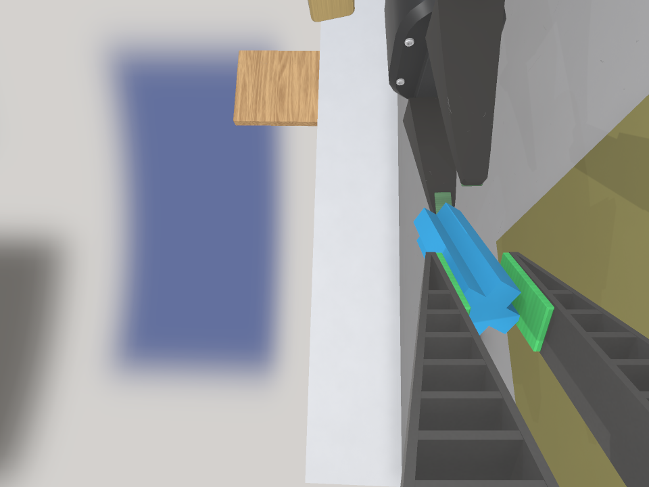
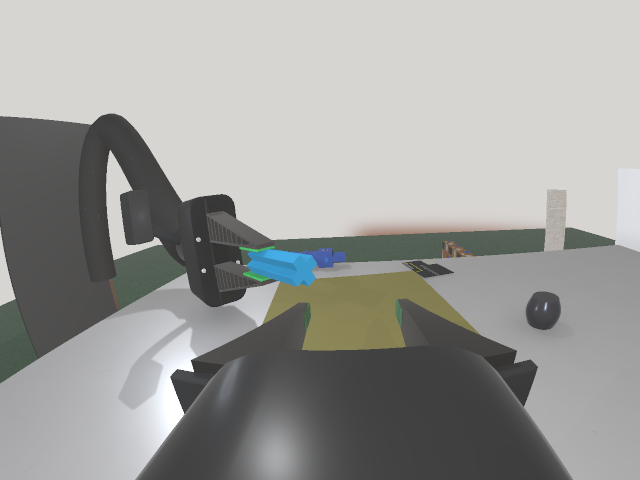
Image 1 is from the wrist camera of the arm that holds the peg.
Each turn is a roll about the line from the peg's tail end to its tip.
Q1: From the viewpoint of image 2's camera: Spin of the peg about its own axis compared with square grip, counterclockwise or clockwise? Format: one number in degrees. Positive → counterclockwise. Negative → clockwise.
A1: 30.2
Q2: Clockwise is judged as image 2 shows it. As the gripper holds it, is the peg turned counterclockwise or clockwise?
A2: Counterclockwise
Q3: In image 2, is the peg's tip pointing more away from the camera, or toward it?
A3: Toward
